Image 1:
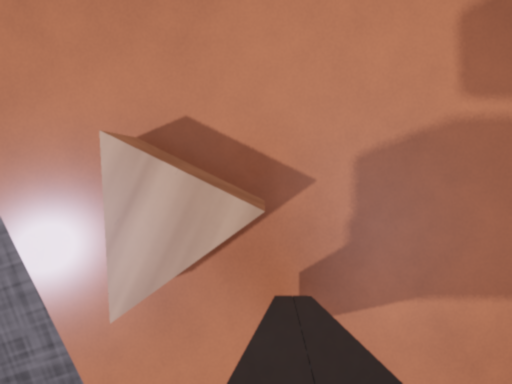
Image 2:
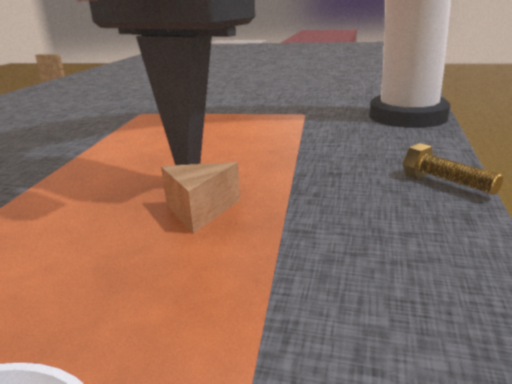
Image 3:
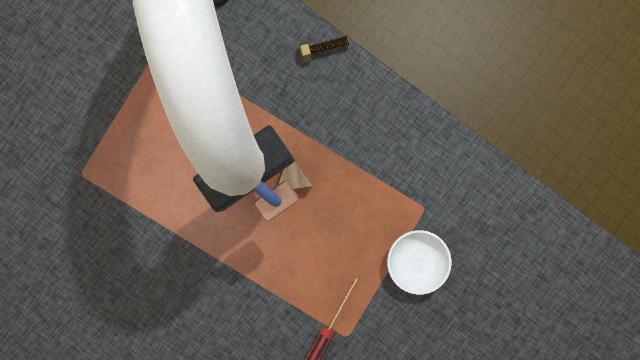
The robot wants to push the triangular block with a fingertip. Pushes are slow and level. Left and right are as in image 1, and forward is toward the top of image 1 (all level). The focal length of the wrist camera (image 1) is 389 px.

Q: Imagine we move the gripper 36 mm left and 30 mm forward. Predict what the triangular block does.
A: It slides along with almost no turn.

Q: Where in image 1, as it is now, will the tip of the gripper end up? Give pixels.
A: (183, 228)

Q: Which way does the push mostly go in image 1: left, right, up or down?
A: left

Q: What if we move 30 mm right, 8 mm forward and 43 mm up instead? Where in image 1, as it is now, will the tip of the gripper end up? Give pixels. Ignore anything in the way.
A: (442, 359)
